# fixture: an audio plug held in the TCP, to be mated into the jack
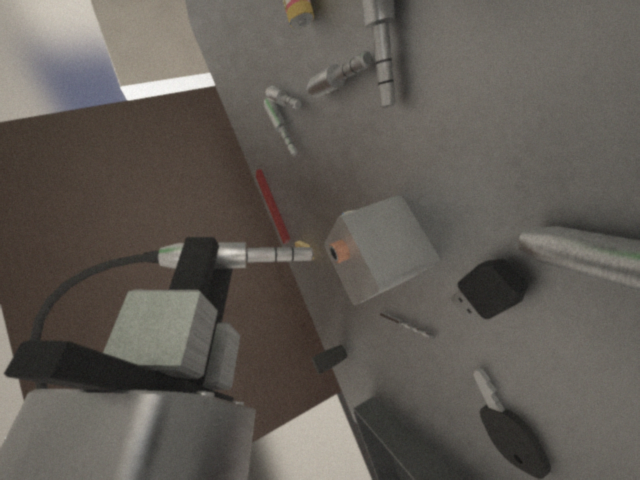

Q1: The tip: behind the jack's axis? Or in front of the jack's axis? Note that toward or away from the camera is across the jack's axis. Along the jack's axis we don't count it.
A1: In front
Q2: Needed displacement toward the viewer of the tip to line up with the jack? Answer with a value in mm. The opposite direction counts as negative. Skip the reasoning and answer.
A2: -6
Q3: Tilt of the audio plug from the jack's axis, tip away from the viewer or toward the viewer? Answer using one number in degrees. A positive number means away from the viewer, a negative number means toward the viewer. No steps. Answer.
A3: -1.1
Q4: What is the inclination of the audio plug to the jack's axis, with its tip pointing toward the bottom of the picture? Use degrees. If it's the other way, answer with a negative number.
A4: 19.8
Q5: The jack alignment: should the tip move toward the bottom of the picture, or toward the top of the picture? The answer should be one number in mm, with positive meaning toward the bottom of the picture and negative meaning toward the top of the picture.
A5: 4
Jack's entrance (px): [333, 253]
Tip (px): [312, 253]
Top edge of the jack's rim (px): [331, 247]
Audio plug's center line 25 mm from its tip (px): [257, 254]
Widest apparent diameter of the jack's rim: 13 px
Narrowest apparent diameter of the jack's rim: 4 px
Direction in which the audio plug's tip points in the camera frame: [0.97, -0.01, 0.26]
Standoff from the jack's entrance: 12 mm
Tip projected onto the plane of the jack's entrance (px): [334, 245]
